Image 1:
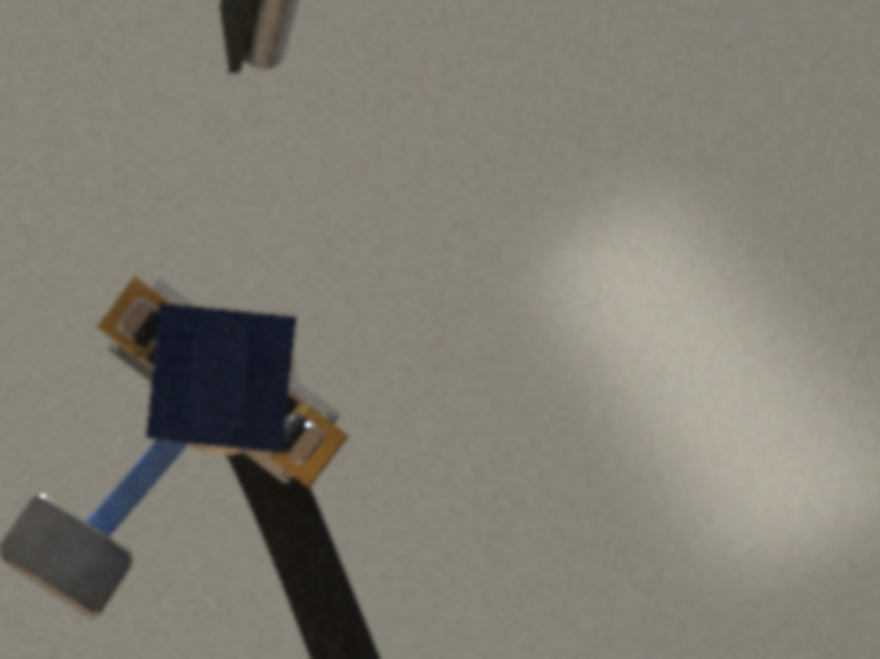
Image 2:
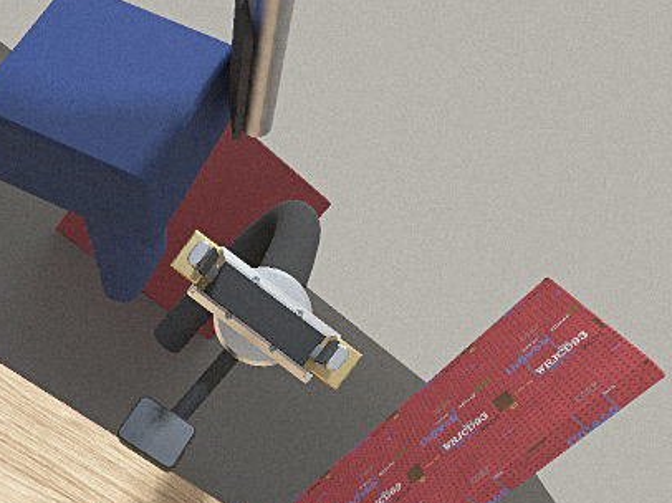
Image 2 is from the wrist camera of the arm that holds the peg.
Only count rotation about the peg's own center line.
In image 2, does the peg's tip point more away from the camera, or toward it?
away
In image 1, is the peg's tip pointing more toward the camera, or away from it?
toward
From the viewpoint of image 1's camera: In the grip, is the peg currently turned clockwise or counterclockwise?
counterclockwise
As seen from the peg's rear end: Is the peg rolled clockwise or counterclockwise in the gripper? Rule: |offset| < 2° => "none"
clockwise
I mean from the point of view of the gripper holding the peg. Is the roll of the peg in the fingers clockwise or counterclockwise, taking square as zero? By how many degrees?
30.8° clockwise
